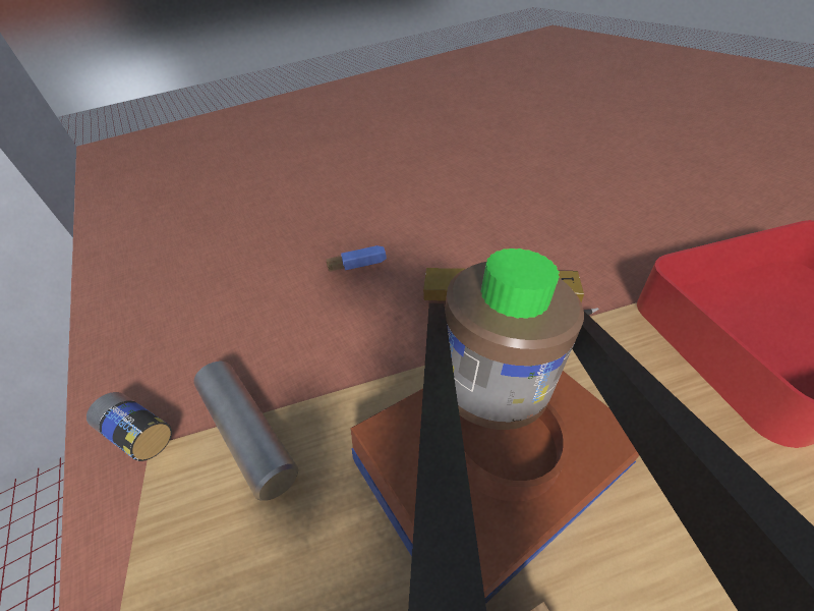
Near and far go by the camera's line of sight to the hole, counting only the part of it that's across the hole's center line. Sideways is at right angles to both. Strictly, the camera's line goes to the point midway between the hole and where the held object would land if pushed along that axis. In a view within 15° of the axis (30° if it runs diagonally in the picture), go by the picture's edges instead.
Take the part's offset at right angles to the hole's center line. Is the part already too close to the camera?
Yes
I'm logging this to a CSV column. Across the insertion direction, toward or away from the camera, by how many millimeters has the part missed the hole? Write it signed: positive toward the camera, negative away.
10.0
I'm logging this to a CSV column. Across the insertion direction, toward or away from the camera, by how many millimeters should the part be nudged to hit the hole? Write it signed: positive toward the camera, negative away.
-10.0
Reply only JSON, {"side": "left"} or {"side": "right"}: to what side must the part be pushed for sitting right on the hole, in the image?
{"side": "right"}
